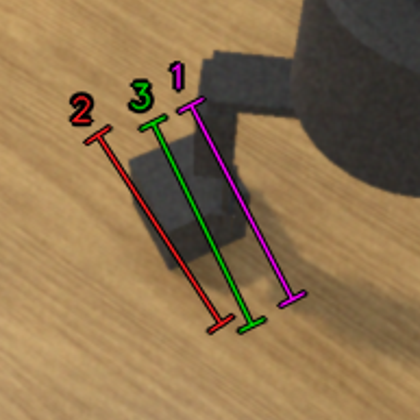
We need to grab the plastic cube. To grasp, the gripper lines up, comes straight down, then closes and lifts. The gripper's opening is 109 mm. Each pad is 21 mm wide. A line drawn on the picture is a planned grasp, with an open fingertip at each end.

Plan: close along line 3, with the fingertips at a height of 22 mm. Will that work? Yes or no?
Yes
